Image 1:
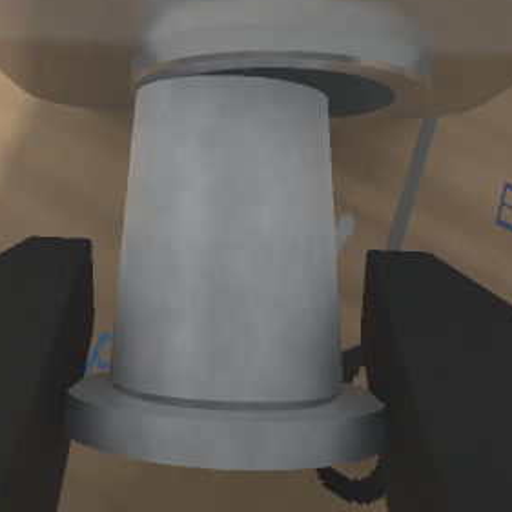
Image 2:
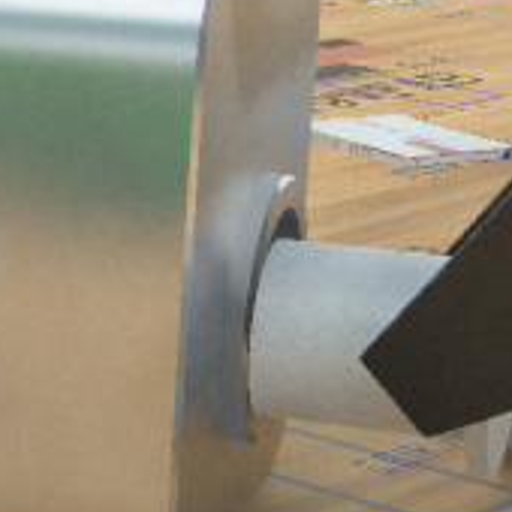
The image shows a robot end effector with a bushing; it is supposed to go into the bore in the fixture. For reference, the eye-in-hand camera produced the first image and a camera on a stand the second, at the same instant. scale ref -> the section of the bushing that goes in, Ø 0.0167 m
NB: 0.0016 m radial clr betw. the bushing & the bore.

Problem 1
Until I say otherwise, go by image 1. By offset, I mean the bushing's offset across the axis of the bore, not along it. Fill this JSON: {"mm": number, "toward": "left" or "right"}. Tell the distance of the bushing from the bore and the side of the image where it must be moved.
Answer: {"mm": 4.1, "toward": "right"}
